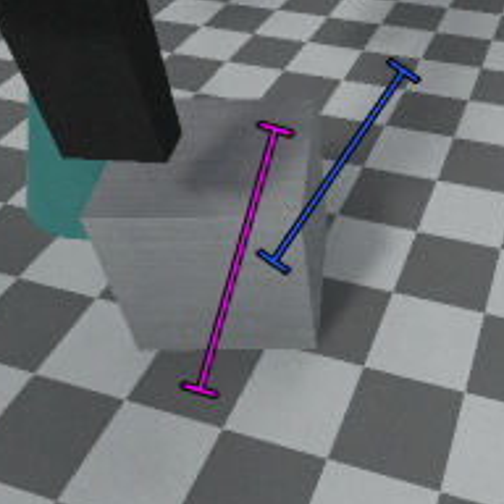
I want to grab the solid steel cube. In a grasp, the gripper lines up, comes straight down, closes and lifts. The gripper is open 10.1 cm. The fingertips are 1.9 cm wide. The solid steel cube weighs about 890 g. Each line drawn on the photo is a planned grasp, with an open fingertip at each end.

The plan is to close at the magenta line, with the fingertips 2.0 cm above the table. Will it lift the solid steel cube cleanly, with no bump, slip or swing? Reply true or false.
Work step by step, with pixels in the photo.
Open fingertips: [199, 390] and [275, 129]
Way in: clear.
The fingers overlap it by 2.8 cm from their tips.
Width at the pads: 4.9 cm
Once gripped, the pads press on it head-on.
Weight: about 890 g
Center of mass: [227, 223], 0.4 cm horizontally from the middle of where it's gripped
The pads can hold that.
Answer: true
